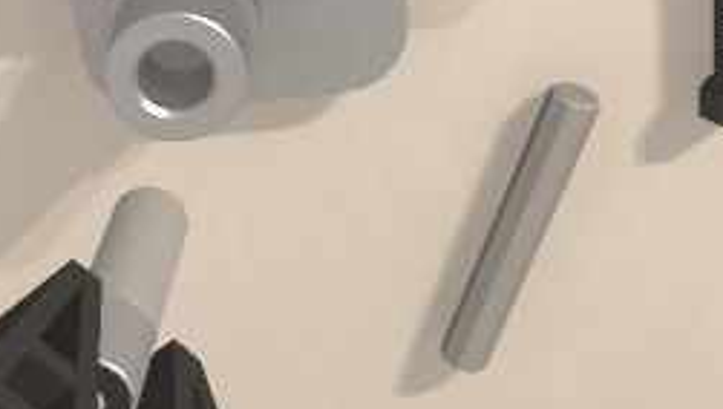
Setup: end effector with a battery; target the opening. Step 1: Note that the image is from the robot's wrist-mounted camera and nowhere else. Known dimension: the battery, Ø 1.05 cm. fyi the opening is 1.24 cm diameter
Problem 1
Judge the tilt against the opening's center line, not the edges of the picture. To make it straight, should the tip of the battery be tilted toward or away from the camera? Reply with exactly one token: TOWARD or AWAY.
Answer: TOWARD
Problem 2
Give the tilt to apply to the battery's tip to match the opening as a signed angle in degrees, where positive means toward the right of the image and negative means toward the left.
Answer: -5°
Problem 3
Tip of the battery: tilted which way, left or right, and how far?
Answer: 5° to the right
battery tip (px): [150, 219]
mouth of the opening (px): [174, 79]
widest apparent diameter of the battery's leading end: 74 px
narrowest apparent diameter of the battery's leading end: 65 px
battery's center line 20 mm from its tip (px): [125, 292]
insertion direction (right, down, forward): [0.11, -0.50, 0.86]
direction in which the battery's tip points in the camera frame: [0.19, -0.42, 0.89]
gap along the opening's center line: 42.4 mm
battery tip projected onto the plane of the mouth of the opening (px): [169, 79]
